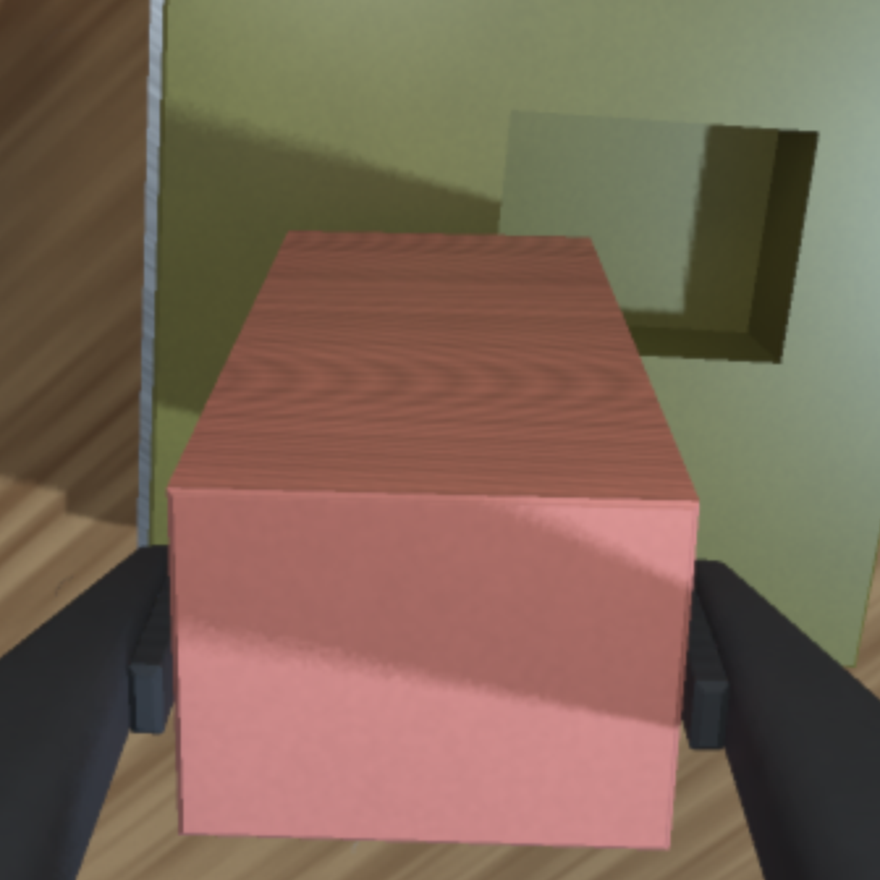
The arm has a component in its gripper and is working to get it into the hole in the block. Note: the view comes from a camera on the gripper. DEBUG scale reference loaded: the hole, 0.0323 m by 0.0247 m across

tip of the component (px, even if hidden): [436, 343]
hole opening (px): [650, 241]
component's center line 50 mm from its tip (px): [431, 506]
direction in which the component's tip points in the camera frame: [0.03, -0.36, 0.93]
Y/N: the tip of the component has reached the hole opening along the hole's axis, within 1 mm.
no
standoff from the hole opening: 5 mm
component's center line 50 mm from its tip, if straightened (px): [499, 508]
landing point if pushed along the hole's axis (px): [431, 331]
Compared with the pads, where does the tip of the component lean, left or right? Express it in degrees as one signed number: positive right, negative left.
0.0
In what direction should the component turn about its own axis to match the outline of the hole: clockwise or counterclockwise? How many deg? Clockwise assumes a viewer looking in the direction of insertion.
clockwise, 3.5°
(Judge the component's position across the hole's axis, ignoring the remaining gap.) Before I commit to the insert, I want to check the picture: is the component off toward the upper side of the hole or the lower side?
It's off toward the lower side in the picture.
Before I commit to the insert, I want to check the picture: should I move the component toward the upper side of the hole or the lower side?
Move it toward the upper side in the picture.
